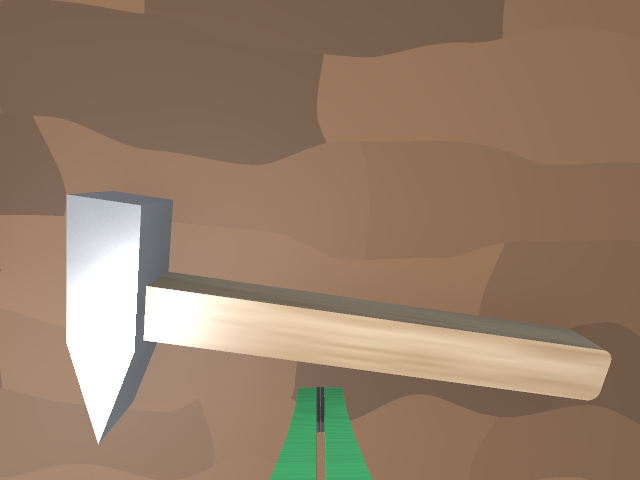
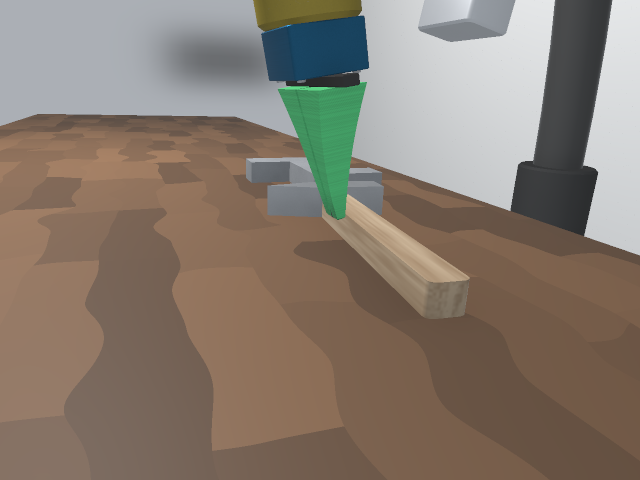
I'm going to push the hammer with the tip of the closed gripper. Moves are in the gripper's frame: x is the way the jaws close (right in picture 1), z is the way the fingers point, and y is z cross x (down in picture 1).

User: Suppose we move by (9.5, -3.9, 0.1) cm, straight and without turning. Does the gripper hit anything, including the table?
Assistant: No

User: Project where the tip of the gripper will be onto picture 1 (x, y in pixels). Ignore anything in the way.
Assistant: (588, 301)

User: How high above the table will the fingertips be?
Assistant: 2.6 cm

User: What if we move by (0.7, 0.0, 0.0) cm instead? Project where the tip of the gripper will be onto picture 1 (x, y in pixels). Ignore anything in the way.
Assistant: (338, 391)

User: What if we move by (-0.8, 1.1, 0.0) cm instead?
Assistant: (301, 412)
